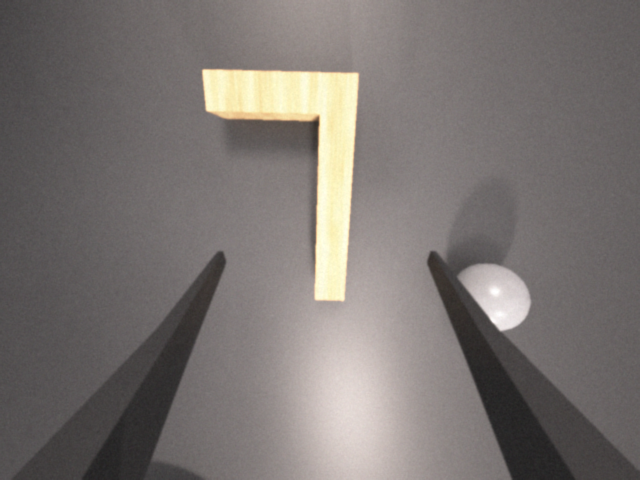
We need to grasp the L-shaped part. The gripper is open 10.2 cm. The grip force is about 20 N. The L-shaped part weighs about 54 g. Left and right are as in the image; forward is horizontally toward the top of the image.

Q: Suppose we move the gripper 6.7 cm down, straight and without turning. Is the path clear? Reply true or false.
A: false
